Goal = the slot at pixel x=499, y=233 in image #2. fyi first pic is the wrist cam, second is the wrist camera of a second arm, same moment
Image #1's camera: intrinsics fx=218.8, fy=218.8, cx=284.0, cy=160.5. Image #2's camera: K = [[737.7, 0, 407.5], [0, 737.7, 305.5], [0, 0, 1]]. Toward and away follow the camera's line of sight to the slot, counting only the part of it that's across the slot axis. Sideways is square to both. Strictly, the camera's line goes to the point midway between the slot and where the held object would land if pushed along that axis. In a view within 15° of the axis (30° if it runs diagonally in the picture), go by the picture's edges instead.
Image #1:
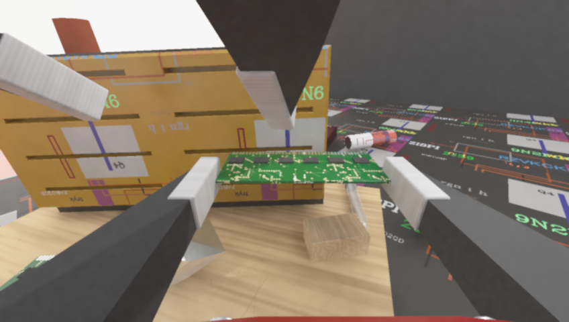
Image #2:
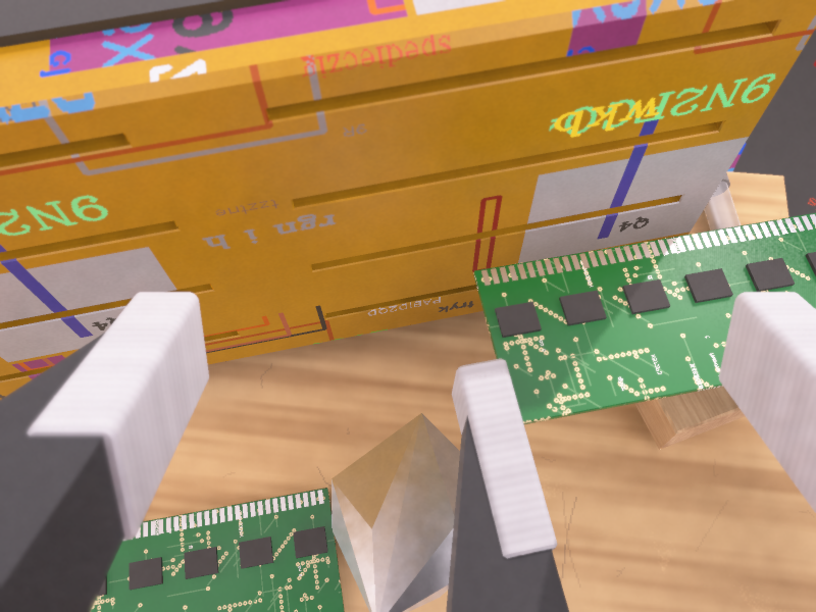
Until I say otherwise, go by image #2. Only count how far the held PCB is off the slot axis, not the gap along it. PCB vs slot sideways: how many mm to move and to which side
31.8 mm, left

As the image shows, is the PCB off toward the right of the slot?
Yes

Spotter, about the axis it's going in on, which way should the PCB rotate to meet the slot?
Counterclockwise

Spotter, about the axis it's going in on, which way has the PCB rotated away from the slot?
Clockwise
